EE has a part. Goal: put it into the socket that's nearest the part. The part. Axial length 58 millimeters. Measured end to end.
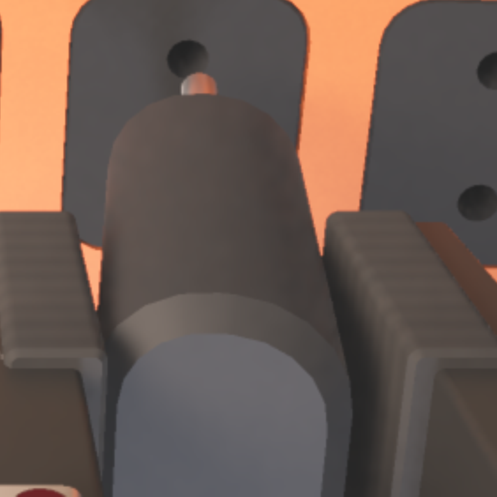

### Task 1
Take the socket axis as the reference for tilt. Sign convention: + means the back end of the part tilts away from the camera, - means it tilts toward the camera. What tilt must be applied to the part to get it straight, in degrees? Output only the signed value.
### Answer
+2.6
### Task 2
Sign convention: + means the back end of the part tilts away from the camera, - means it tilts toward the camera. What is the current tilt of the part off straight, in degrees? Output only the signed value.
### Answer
-2.6
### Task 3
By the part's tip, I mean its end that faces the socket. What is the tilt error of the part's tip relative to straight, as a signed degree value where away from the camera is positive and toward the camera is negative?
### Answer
+2.6°
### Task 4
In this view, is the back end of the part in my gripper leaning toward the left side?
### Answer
Yes
